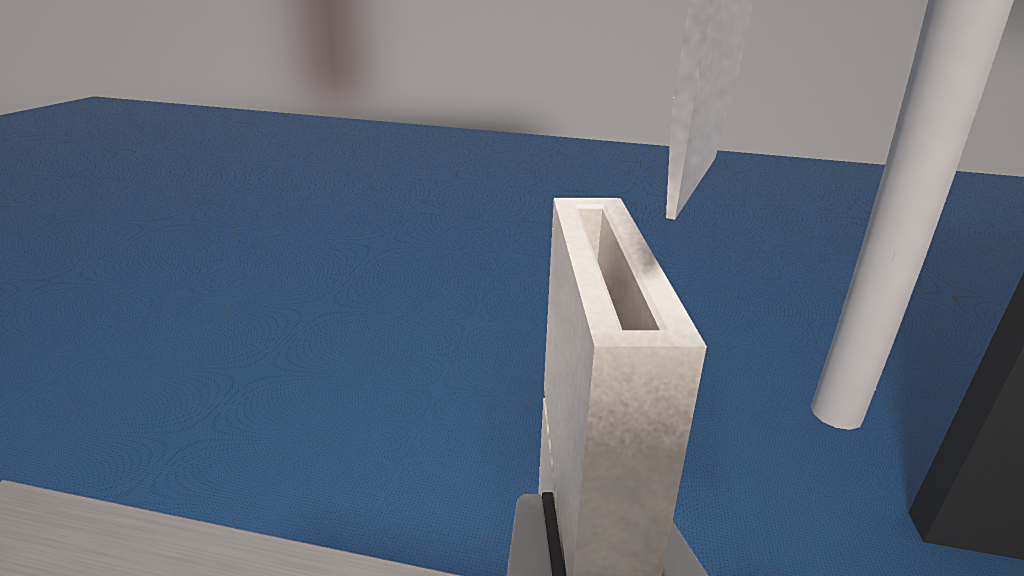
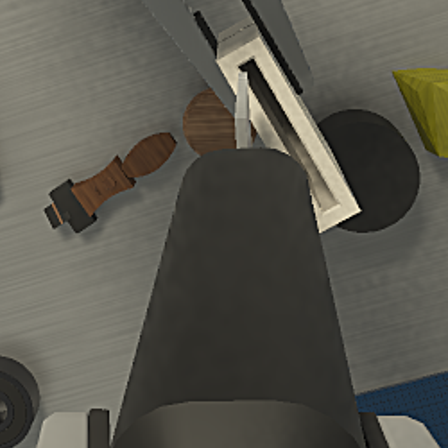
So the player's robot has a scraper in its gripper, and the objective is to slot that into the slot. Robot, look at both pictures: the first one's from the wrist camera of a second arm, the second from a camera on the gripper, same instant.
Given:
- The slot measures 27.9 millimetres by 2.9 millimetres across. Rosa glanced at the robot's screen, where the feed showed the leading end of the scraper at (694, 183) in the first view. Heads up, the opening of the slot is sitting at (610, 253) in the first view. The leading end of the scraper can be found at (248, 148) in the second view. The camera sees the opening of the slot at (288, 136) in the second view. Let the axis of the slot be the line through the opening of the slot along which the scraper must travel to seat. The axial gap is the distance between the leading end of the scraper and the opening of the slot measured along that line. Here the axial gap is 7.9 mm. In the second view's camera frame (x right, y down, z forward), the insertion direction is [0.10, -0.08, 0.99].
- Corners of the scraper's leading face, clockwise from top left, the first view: (708, 157), (714, 158), (675, 218), (666, 217)
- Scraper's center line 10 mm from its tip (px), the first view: (717, 61)
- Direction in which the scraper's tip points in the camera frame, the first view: [-0.04, 0.89, 0.45]
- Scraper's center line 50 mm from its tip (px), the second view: (247, 241)
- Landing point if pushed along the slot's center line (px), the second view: (247, 138)
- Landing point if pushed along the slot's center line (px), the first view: (681, 266)
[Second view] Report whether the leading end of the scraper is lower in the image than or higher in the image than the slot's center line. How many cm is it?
Lower, 0.06 cm
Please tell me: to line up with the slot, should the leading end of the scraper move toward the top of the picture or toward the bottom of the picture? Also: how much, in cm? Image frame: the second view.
Up, 0.06 cm
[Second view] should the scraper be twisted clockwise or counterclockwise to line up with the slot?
counterclockwise
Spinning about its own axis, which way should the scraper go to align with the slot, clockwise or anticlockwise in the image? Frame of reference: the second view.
It should go anticlockwise.
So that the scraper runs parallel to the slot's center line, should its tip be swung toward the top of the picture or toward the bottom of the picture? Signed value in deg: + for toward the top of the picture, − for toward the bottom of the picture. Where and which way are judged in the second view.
-1
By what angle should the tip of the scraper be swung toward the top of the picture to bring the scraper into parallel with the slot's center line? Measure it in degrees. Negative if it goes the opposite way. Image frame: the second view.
-1
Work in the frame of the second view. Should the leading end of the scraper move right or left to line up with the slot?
Right
